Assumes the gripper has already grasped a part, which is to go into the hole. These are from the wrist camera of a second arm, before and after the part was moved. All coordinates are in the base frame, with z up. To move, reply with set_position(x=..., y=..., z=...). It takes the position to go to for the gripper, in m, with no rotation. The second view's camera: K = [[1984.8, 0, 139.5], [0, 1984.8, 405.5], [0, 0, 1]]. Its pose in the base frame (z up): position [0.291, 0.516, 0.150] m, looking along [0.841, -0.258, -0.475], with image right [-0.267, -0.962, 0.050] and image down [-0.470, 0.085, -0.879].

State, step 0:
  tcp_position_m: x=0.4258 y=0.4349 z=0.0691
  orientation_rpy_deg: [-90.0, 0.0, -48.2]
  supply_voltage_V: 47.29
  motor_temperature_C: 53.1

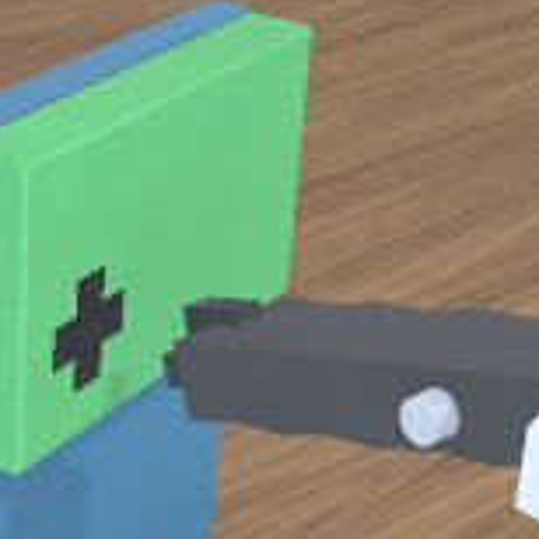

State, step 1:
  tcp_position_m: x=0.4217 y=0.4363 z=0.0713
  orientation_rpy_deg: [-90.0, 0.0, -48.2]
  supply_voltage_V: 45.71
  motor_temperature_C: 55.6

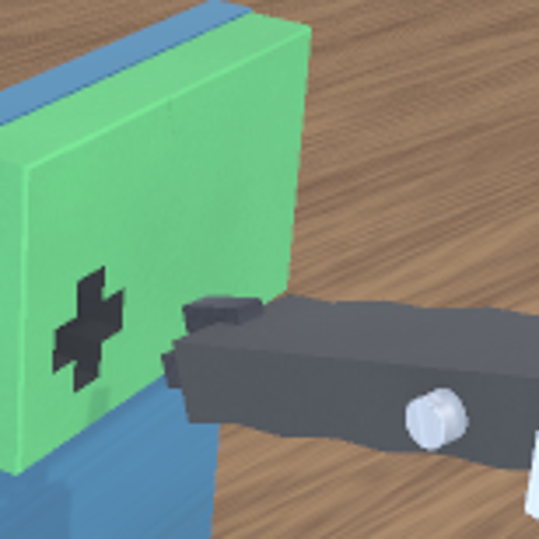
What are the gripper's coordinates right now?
x=0.4217 y=0.4363 z=0.0713
